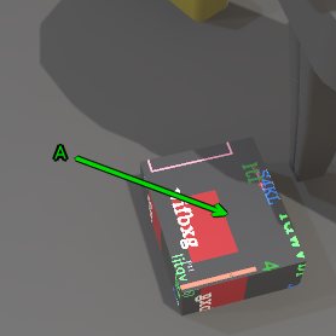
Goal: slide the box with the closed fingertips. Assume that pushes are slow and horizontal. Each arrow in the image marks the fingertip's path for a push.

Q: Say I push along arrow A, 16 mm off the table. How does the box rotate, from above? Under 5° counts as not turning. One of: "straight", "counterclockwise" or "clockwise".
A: clockwise
